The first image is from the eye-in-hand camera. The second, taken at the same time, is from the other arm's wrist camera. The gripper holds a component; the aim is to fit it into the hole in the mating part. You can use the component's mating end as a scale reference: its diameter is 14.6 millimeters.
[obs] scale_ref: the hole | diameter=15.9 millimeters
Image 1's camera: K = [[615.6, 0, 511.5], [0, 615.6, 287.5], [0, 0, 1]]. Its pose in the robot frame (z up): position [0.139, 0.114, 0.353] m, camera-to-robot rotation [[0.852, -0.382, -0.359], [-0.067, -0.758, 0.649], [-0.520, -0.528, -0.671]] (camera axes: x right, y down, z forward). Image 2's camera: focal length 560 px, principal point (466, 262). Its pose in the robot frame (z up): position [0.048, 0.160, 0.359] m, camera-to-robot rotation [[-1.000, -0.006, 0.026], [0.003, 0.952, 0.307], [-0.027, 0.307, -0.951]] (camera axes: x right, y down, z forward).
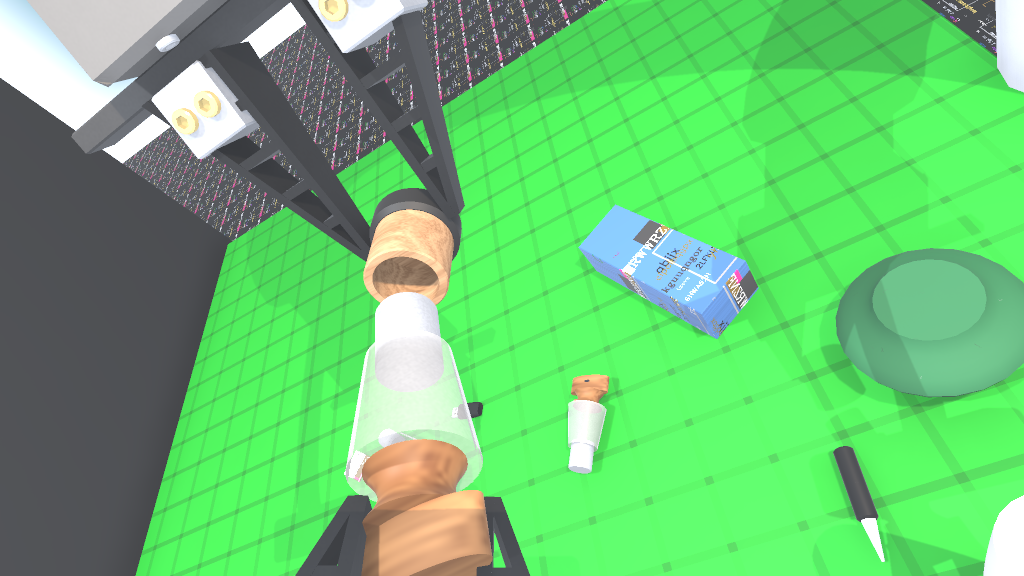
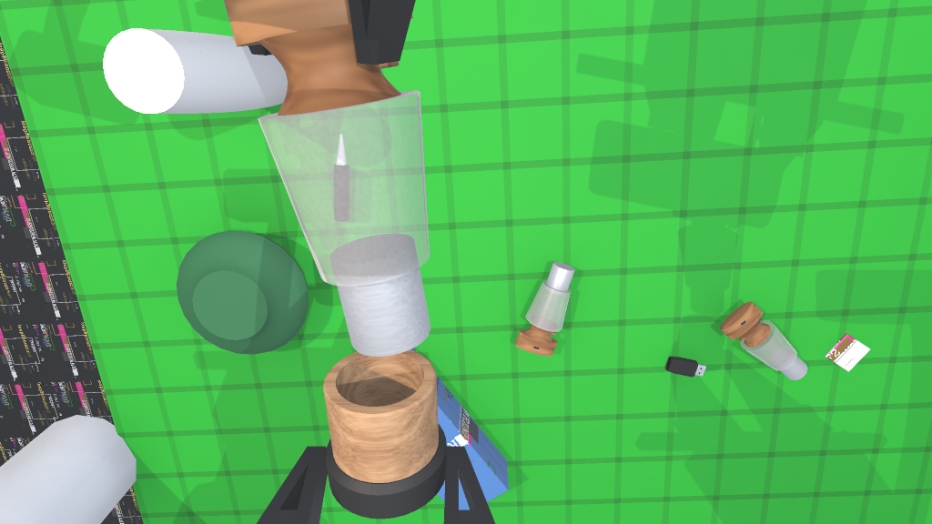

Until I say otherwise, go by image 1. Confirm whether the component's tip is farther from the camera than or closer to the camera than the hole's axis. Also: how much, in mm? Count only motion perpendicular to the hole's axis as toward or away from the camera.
Farther, 4.2 mm
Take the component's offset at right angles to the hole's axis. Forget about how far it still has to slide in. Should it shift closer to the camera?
Yes
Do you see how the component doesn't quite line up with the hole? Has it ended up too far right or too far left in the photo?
It's ended up too far right.
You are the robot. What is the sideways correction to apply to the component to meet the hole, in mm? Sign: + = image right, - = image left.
-1.6 mm
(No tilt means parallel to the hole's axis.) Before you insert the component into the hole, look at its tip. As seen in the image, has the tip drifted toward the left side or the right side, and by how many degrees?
The left side, 10 degrees
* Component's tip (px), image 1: (406, 313)
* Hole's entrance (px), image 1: (406, 282)
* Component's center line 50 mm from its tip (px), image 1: (418, 512)
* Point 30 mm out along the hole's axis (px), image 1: (385, 382)
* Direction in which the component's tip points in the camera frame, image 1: [-0.16, -0.67, 0.73]
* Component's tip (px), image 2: (392, 336)
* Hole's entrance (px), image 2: (380, 377)
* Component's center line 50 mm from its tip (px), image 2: (327, 46)
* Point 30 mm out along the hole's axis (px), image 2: (366, 223)
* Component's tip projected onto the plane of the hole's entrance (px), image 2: (394, 363)
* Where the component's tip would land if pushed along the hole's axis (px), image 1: (410, 296)
